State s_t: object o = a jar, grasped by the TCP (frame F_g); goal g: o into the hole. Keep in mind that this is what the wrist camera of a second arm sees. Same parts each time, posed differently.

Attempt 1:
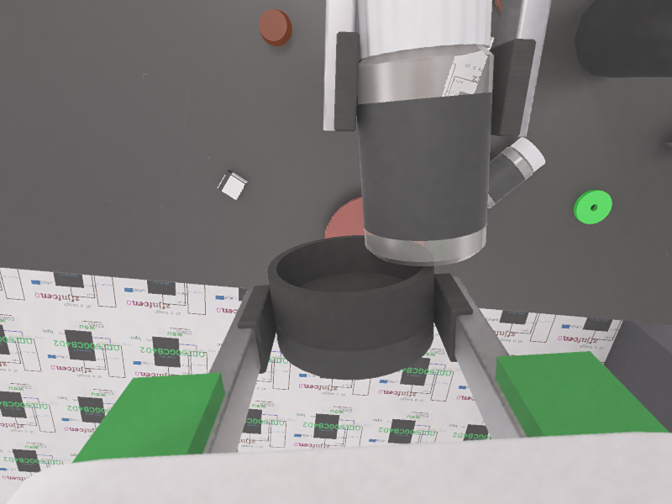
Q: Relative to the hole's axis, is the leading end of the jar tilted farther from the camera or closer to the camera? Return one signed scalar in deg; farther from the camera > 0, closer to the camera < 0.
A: 0
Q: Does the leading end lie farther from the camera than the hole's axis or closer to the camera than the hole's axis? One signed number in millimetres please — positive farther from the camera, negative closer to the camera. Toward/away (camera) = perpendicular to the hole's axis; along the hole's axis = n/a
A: 4.2
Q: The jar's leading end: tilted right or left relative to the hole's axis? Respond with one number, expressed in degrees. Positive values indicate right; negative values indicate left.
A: 1

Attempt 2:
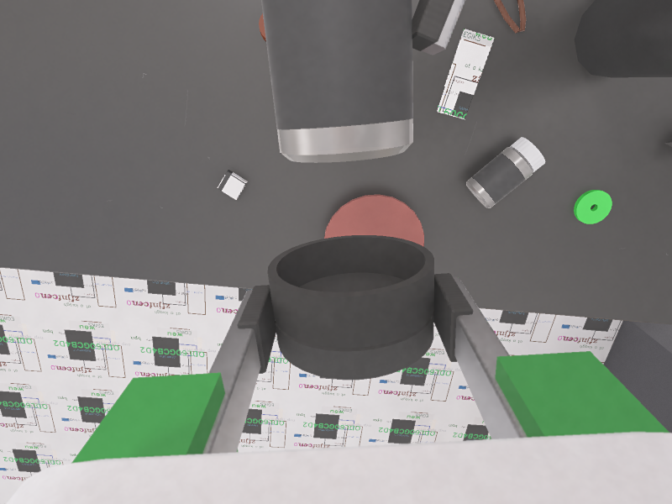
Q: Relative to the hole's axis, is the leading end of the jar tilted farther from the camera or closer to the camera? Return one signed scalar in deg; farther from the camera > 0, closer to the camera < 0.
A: 0
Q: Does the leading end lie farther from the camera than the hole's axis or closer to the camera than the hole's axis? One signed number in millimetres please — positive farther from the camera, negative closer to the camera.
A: -2.6
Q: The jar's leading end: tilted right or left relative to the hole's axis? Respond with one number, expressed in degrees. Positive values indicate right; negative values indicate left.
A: 0

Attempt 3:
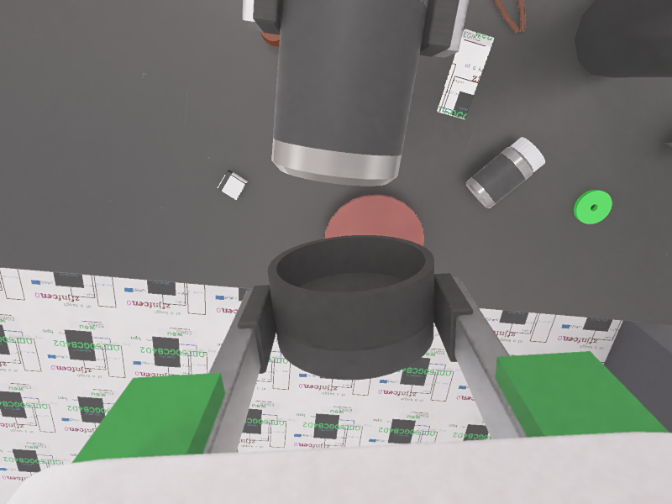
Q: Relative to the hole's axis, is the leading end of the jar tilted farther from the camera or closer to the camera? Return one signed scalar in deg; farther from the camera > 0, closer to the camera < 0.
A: 0
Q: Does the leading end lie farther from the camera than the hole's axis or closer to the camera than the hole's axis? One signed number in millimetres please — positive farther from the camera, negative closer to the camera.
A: 0.7
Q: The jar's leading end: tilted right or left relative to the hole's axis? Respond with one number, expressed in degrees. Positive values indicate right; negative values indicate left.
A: -11

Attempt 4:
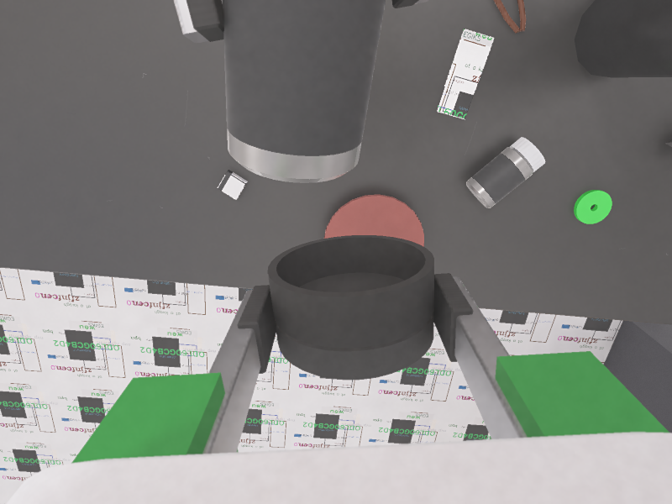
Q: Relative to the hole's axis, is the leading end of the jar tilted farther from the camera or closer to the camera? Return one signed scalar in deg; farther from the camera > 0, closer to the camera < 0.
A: 17
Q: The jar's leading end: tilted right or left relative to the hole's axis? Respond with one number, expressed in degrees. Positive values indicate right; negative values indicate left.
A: -11

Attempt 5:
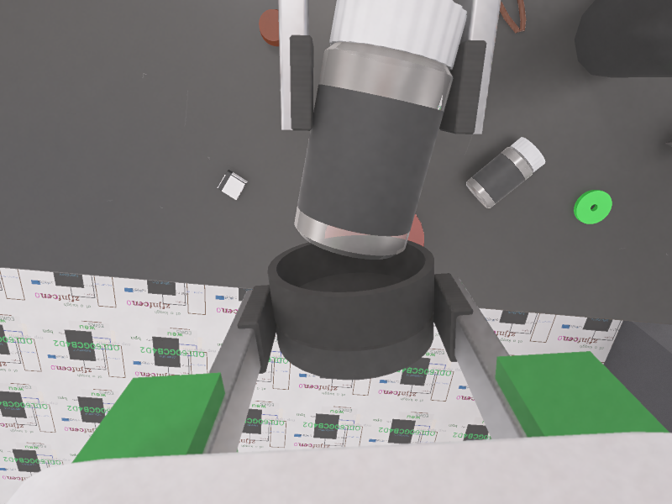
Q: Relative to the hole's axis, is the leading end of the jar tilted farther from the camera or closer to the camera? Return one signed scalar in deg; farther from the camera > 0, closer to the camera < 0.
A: 1
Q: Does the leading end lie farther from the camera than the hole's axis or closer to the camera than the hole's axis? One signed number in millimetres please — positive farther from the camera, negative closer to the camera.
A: 6.6
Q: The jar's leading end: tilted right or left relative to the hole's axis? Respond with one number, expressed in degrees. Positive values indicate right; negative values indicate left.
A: -16

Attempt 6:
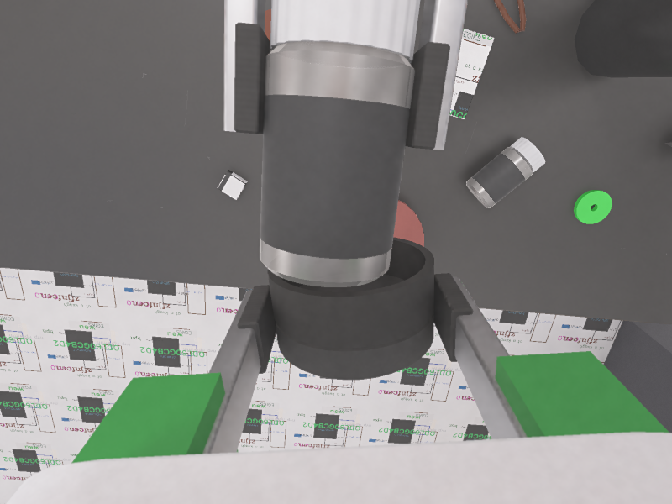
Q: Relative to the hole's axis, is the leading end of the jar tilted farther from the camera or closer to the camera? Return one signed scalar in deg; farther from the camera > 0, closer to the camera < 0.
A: -3
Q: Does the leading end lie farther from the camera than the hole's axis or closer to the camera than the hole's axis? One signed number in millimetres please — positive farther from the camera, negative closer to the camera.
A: -9.6
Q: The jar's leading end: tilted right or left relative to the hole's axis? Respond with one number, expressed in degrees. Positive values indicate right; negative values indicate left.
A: -9

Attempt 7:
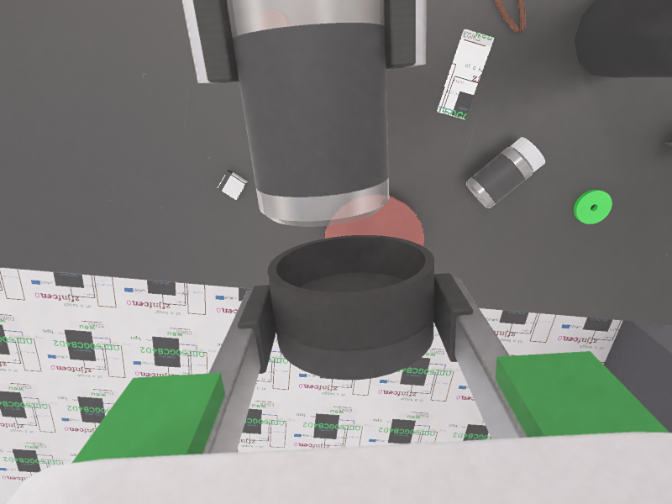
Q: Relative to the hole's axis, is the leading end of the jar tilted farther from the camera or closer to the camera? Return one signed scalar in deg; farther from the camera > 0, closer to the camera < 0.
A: 3
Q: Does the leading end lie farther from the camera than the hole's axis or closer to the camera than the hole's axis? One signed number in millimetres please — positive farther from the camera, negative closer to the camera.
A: -4.5
